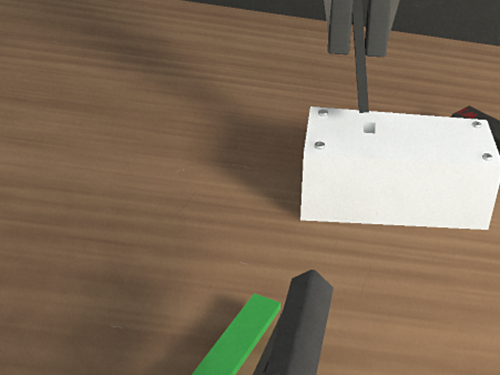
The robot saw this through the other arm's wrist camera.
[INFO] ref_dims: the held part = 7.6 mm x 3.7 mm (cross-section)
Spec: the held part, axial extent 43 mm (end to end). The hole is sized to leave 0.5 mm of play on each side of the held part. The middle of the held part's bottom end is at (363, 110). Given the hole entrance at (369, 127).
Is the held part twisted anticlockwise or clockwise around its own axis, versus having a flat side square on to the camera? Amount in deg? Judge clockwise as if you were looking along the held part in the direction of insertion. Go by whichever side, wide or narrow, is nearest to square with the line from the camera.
Anticlockwise, 2 degrees
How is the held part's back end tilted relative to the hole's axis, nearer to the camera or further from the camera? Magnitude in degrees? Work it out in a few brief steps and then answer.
If it were straight, the held part would be seen about 61° from end-on
It's seen about 77° from end-on
Its back end leans 77 - 61 = 16° further from the camera, so its lower end points nearer to the camera
=> Further, 16 degrees
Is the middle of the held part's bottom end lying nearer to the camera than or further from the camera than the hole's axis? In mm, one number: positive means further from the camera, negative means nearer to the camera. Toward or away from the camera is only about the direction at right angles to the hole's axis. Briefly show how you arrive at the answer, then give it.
Lower end at (363, 110), hole at (369, 127)
Gap along the axis ≈ 7.5 mm
Pushed straight in, it lands at (362, 127)
Its miss has a component of 0.2 px nearer to the camera
Scale that way ≈ 1.27 px/mm
Offset = 0.2 / 1.27 = 0.2 mm
=> -0.2
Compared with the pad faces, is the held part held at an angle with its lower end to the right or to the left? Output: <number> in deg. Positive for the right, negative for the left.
+7
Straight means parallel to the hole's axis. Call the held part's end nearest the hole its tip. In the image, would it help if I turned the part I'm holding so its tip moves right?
No
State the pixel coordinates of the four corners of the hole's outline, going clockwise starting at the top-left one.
(363, 121), (375, 122), (375, 133), (363, 132)
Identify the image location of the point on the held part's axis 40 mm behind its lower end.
(357, 7)
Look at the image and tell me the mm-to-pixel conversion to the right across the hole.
2.5
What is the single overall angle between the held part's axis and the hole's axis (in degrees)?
19 degrees
